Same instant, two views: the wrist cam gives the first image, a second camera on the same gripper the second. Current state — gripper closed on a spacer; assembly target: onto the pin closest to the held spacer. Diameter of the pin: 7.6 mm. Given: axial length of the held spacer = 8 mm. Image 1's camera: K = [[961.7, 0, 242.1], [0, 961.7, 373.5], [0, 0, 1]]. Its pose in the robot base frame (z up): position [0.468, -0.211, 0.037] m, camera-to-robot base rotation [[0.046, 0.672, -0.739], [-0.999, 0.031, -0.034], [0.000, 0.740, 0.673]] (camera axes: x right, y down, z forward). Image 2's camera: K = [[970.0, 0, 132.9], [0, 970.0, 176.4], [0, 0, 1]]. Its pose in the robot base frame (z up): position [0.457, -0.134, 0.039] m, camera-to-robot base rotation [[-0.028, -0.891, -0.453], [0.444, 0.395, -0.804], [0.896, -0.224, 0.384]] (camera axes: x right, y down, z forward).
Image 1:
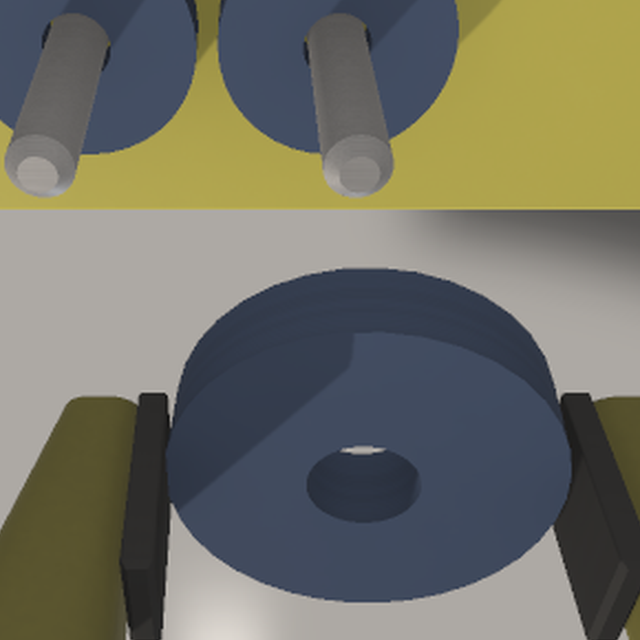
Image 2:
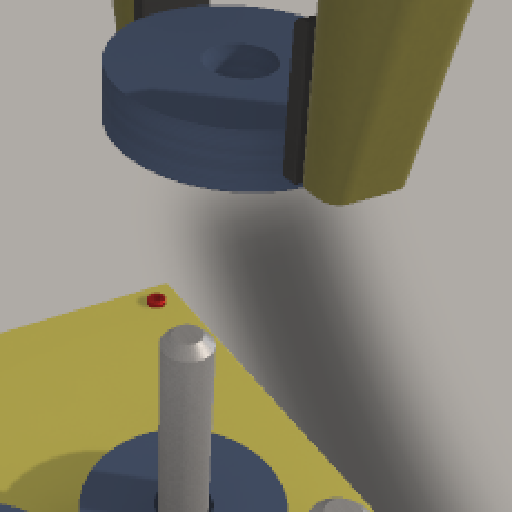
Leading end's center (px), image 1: [361, 417]
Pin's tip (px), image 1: [359, 175]
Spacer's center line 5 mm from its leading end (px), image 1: [362, 460]
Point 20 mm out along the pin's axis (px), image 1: [379, 289]
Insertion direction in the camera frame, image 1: [0.00, -0.67, 0.74]
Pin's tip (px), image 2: [187, 334]
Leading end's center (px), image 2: [234, 119]
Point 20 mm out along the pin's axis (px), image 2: [190, 206]
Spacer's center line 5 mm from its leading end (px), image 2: [238, 82]
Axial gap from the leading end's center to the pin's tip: 32.1 mm
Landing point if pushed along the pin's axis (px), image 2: [224, 334]
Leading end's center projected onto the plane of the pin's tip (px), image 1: [335, 210]
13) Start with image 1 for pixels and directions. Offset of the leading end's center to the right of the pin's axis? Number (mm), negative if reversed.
-3.2
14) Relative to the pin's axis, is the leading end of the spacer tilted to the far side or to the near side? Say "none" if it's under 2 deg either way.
none
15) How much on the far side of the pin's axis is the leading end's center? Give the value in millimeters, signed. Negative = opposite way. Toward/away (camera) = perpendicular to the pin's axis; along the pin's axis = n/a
3.8
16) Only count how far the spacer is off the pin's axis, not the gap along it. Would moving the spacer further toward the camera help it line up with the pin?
Yes
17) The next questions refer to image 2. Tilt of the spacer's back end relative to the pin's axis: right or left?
Right
